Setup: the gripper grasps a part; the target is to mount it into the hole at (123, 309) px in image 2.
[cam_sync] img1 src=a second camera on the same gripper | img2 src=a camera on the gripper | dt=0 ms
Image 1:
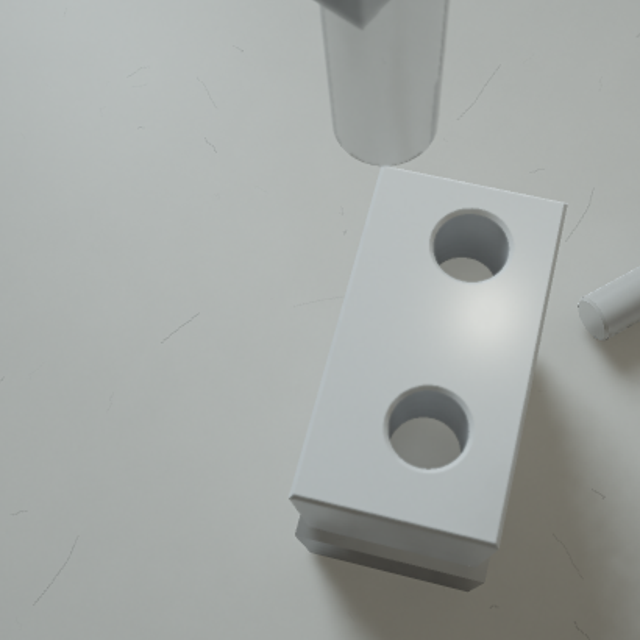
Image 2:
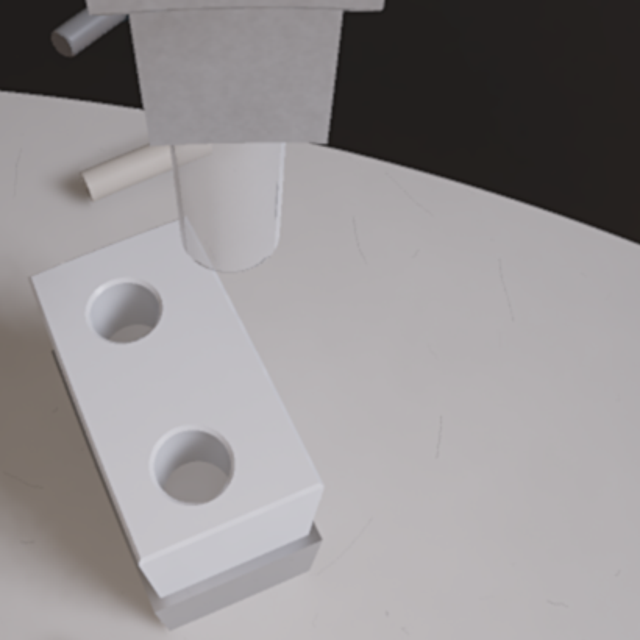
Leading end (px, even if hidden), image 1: (385, 124)
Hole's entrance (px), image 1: (428, 428)
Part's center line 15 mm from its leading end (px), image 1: (384, 54)
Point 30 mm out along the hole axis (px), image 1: (437, 384)
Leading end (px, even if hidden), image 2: (229, 235)
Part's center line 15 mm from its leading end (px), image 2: (228, 177)
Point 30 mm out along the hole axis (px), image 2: (104, 238)
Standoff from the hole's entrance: 57.9 mm
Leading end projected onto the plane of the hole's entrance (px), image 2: (234, 384)
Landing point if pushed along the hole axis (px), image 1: (386, 286)
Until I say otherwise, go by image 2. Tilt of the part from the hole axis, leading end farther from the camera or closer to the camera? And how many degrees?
0°
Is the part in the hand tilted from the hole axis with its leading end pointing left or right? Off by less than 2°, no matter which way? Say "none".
none
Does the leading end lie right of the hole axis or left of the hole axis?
Right
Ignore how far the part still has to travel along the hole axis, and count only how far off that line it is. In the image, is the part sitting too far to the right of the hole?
Yes
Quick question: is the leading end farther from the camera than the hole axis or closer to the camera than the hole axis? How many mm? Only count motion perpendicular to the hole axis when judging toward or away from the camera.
25.2 mm closer
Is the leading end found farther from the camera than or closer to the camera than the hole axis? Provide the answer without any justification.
Closer
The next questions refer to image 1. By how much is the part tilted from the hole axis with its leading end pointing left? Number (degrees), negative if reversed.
0
